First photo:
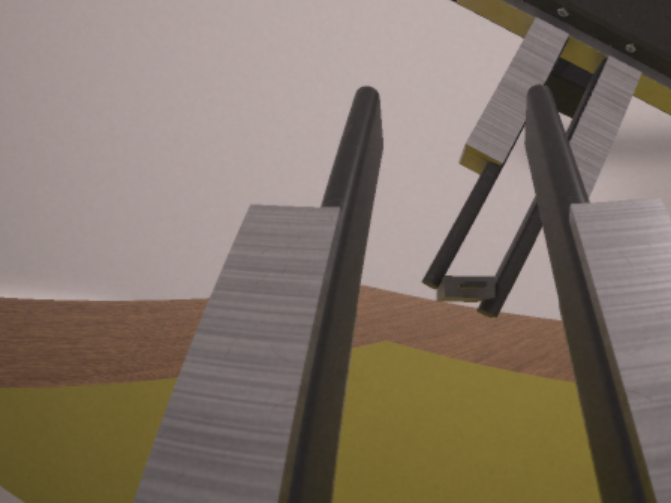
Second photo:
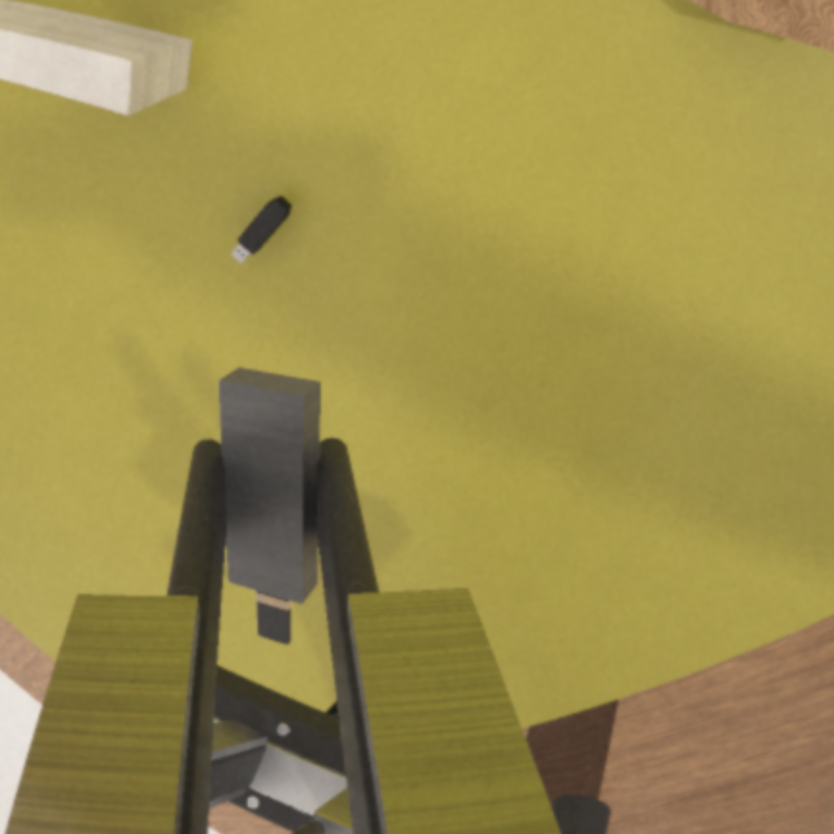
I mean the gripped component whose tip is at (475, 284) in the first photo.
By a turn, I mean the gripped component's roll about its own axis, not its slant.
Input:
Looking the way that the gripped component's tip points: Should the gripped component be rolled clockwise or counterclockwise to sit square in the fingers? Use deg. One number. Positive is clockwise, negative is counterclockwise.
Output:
-27
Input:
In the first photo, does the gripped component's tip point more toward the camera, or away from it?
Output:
toward
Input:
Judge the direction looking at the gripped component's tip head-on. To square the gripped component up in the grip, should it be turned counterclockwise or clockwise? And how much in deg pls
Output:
clockwise, 27°
